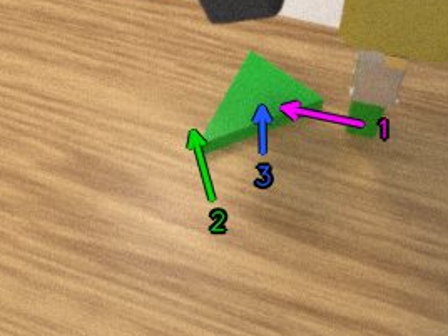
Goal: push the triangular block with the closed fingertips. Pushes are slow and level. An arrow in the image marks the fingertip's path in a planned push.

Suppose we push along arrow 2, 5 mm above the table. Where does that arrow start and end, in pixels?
From [212, 199] to [193, 132]

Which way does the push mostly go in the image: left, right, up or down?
up

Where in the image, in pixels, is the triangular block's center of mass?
[258, 101]

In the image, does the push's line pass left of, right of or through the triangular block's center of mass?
Left of it

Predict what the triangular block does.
It slides, and turns clockwise by about 25° (seen from above).
